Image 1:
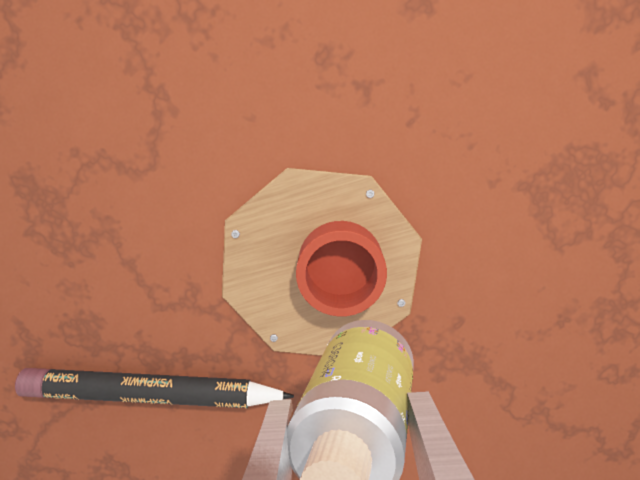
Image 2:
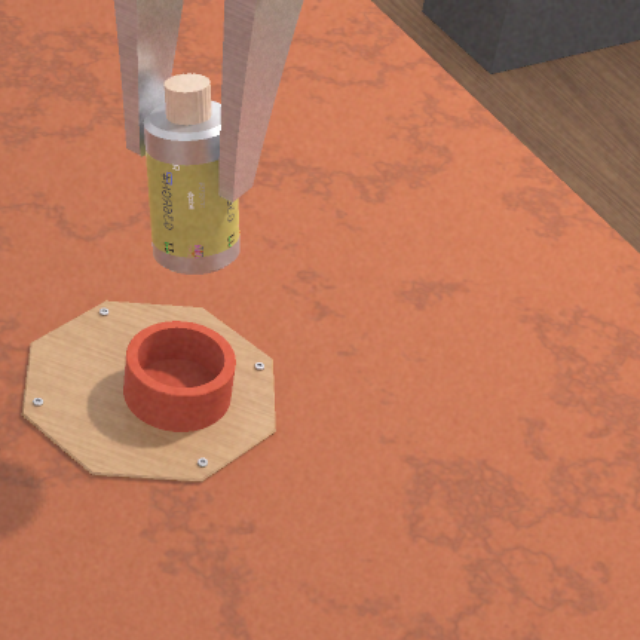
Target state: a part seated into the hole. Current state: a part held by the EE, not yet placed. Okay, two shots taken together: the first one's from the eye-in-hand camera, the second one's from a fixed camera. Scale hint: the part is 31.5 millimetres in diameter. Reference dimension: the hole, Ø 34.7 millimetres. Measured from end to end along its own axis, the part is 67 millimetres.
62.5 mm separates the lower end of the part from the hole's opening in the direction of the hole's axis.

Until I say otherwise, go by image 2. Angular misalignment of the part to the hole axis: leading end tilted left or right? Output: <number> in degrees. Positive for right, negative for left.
8
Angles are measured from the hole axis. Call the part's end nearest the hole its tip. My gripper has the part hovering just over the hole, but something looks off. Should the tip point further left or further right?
Further left.
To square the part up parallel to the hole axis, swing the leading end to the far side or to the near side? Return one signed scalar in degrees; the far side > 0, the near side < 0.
9
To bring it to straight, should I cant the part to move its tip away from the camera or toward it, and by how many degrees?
Tip away from the camera, 9°
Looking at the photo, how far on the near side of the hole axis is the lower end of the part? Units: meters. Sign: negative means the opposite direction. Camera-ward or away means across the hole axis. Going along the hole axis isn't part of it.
0.0125
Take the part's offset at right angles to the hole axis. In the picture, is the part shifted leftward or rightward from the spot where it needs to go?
It's shifted rightward.
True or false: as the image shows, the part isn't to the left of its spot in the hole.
True
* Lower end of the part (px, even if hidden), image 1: (369, 358)
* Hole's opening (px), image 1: (341, 275)
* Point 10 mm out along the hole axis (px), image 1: (342, 282)
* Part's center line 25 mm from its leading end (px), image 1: (359, 394)
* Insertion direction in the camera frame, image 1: [0.02, -0.28, 0.96]
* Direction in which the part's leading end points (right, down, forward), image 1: [0.22, -0.23, 0.95]
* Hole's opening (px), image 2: (181, 357)
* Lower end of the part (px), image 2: (196, 255)
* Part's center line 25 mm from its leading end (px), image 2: (193, 194)
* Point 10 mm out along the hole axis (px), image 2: (183, 338)
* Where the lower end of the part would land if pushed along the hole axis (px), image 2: (183, 379)
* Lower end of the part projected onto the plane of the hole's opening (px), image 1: (359, 292)
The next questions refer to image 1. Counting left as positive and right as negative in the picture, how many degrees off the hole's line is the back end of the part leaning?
12°
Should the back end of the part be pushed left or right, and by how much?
Right, 12°
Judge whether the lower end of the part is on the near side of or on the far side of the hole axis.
Far side
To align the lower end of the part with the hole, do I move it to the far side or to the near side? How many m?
0.0102 m to the near side
